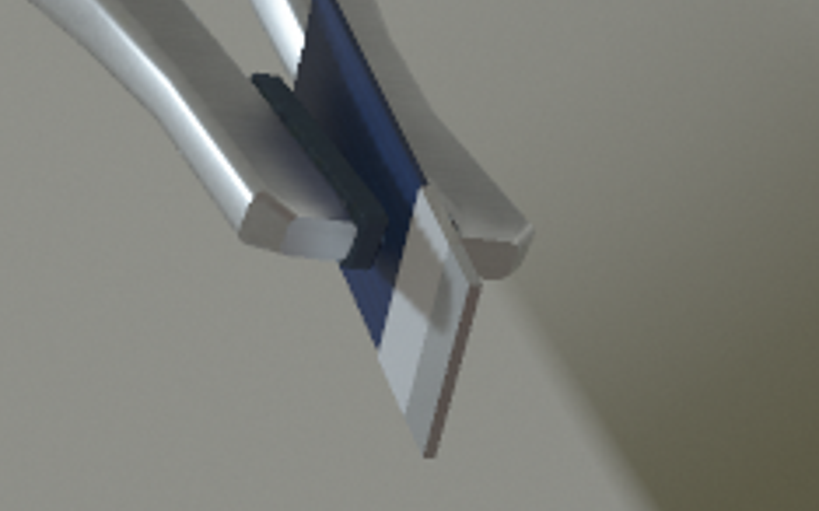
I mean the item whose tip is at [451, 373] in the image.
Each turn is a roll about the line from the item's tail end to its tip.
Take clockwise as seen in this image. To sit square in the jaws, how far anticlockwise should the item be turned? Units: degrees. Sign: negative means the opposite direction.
-13
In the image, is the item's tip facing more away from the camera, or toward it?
toward
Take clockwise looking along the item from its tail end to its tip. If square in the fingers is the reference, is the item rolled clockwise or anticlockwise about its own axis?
clockwise
